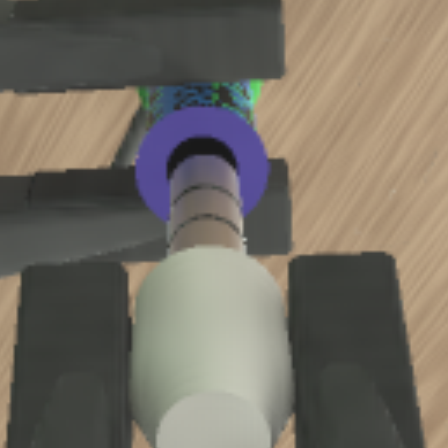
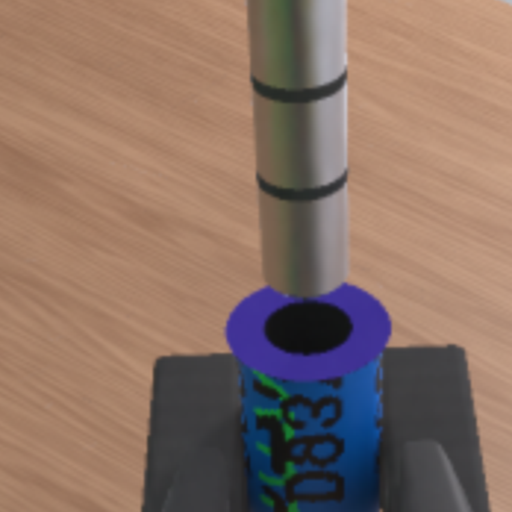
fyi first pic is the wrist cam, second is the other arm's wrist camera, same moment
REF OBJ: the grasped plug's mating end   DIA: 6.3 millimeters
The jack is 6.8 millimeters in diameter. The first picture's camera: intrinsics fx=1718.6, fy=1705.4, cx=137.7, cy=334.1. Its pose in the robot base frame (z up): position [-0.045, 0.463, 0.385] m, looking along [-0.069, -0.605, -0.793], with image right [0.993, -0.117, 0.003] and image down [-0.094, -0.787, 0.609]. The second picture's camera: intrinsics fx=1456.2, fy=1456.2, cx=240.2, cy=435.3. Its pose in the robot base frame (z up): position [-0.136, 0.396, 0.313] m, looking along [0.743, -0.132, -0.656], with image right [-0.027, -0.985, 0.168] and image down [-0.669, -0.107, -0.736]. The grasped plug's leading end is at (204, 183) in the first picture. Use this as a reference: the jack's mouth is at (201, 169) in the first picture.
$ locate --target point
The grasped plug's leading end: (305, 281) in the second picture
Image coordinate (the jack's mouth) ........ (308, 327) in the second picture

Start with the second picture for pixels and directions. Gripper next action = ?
It's lined up and straight, so slide it straight in.
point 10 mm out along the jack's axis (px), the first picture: (203, 206)
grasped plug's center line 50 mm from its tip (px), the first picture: (213, 438)
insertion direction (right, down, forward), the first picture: [0.02, -0.42, 0.91]
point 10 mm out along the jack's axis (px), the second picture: (304, 216)
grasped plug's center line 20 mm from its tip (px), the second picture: (297, 30)
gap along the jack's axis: 4.2 mm
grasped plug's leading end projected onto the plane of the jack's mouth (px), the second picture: (307, 326)
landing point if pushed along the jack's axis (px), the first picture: (203, 168)

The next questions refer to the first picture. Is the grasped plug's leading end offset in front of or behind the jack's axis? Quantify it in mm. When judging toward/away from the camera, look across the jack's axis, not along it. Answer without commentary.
in front, 0.1 mm

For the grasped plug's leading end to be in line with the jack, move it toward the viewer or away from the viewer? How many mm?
away, 0.1 mm
